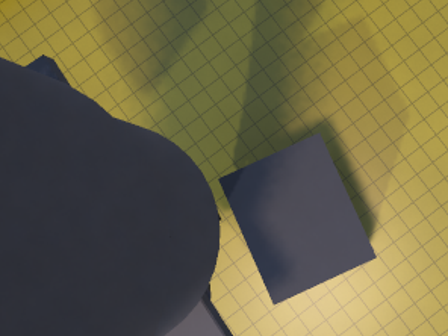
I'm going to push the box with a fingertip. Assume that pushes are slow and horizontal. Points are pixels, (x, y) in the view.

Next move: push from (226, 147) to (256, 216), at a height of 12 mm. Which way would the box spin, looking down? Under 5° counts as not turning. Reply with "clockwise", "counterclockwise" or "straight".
counterclockwise
